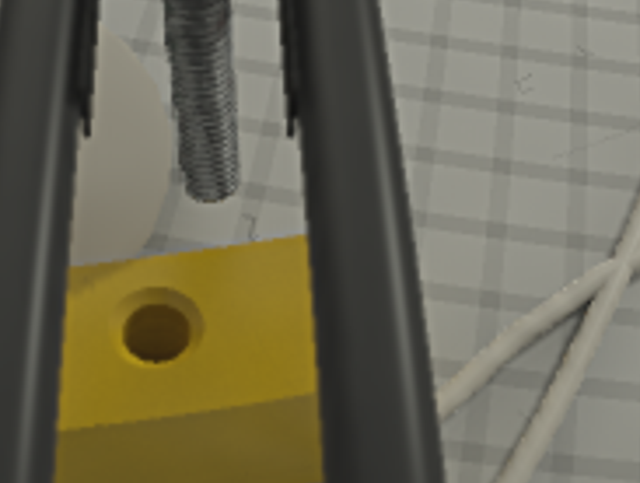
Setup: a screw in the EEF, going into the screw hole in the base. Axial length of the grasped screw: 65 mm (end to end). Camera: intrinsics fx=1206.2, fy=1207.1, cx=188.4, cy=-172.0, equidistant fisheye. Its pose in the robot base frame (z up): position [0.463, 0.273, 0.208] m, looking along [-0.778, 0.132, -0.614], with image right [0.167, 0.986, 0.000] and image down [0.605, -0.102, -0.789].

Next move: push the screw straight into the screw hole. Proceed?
Not yet. Swing the screw's top 4° right, pivoting on its tip. Move the screw 8.8 mm left and 25.9 mm to the near side. Then slide it straight in.

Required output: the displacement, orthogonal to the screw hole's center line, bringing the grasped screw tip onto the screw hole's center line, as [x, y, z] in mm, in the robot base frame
[24.2, -12.8, 0.0]

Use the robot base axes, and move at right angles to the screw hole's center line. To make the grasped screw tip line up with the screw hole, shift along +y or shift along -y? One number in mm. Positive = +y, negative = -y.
-12.8

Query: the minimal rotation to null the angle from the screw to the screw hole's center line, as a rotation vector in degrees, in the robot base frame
[-3, 0, 0]

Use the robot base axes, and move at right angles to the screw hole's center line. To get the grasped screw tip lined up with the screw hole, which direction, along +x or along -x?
+x

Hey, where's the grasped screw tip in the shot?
(210, 180)

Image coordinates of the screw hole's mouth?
(156, 327)

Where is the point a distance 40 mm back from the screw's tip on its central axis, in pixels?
(197, 16)

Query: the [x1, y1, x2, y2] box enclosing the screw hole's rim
[121, 297, 191, 357]

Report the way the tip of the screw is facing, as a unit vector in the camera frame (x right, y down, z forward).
[0.06, 0.79, 0.62]

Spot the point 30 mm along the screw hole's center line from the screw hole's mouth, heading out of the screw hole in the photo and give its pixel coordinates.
(151, 222)

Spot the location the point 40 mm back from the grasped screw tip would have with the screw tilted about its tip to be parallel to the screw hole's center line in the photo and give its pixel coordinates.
(214, 15)

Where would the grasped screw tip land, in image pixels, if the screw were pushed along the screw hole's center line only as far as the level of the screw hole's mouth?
(210, 191)

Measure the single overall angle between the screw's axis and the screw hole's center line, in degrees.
4°
